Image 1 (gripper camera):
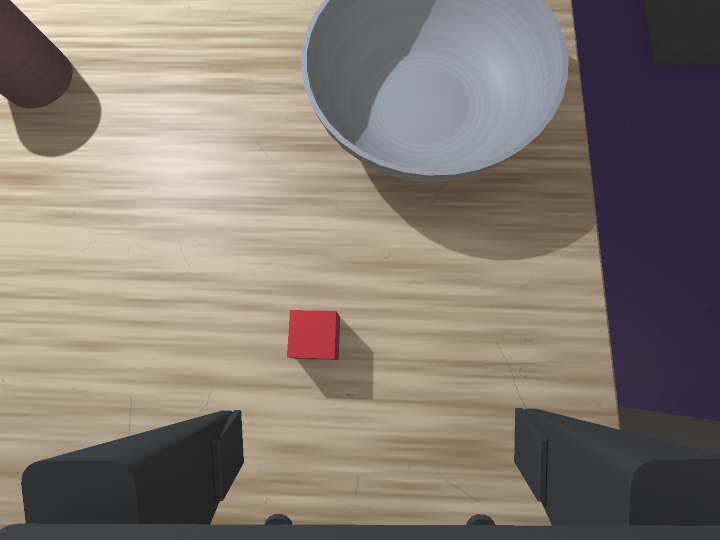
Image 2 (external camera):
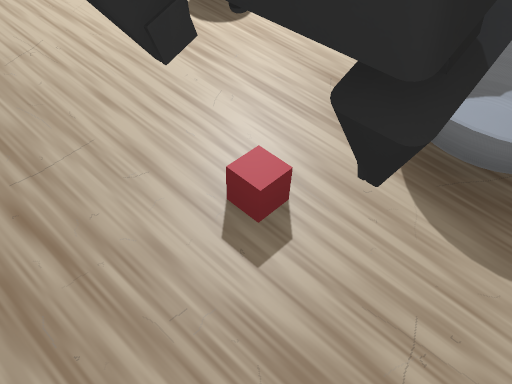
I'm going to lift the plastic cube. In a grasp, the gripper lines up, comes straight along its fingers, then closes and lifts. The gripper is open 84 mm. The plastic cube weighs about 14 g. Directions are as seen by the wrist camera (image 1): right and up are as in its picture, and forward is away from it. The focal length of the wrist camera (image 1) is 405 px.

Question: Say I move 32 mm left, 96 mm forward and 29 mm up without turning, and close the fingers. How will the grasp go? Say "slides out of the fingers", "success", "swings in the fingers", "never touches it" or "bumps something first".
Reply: success

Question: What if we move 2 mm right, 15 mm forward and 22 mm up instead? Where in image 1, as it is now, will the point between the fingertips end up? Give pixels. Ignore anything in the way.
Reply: (379, 355)

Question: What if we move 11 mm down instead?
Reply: (377, 469)

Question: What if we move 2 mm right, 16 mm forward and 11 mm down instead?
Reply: (382, 448)

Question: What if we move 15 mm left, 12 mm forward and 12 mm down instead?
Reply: (330, 456)
